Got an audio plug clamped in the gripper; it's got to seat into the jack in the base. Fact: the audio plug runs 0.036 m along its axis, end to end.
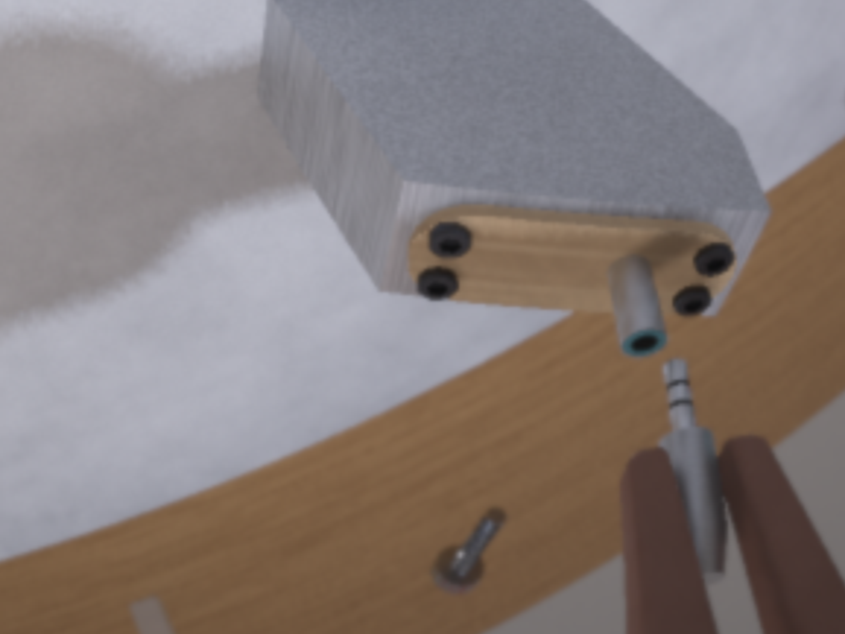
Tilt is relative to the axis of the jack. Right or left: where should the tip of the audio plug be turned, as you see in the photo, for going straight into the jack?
left
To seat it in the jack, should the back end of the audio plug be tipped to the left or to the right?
right
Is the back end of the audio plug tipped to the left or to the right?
left
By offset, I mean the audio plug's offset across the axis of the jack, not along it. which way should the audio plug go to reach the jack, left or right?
left
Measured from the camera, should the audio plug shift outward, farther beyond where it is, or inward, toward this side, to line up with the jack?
Inward
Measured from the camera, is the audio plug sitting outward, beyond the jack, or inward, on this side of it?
Outward
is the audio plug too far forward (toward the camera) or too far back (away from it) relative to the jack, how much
too far back, 6.8 mm
